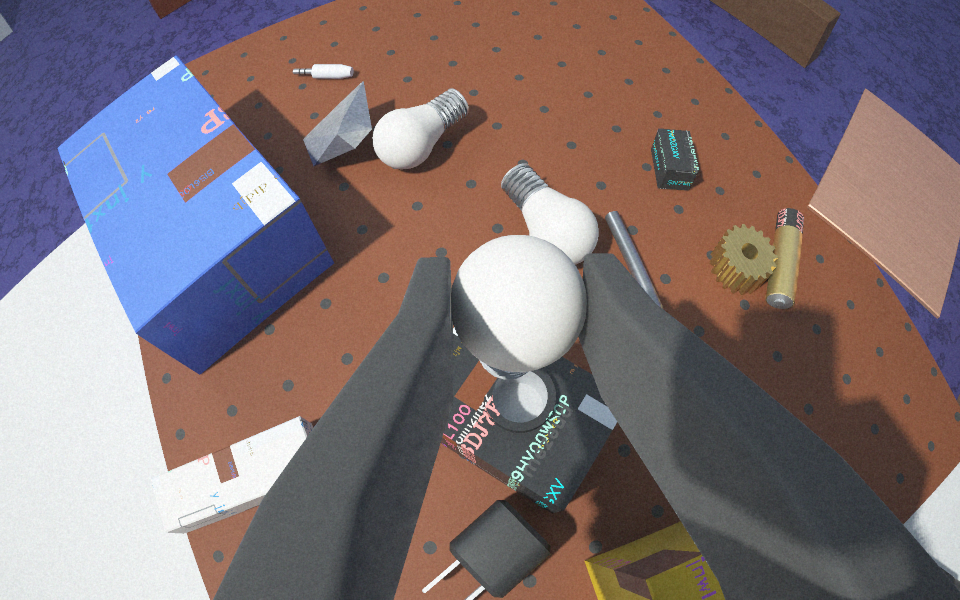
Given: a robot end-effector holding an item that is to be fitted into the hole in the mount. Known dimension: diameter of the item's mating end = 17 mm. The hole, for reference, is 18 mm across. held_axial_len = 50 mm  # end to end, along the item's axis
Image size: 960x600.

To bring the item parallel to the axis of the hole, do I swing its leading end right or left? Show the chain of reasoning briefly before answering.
Leading end at (507, 351)
50 mm back along its center line: (524, 275)
If it were straight, that would be at (514, 268)
The difference has a component of 10.1 px right
At about 5.17 px/mm, that's 10.1 / 5.17 = 2.0 mm
Its upper end leans asin(2.0 / 50) = 2° that way, so its leading end points left
Answer: Right
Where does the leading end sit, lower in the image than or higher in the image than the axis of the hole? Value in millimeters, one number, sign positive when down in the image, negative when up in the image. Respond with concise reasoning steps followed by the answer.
Leading end at (507, 351), hole at (520, 395)
Gap along the axis ≈ 29.2 mm
Pushed straight in, it lands at (505, 379)
Its miss has a component of 15.9 px up in the image
Scale that way ≈ 2.95 px/mm
Offset = 15.9 / 2.95 = 5.4 mm
Answer: -5.4
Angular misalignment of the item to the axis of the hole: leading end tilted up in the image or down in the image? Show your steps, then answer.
Leading end at (507, 351)
50 mm back along its center line: (524, 275)
If it were straight, that would be at (514, 268)
The difference has a component of 6.6 px down in the image
At about 4.62 px/mm, that's 6.6 / 4.62 = 1.4 mm
Its upper end leans asin(1.4 / 50) = 2° that way, so its leading end points up in the image
Answer: Up
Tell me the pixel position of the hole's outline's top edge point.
(519, 369)
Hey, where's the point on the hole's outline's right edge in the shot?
(547, 395)
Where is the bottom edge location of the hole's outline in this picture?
(520, 422)
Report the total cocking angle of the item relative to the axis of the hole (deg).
3 degrees
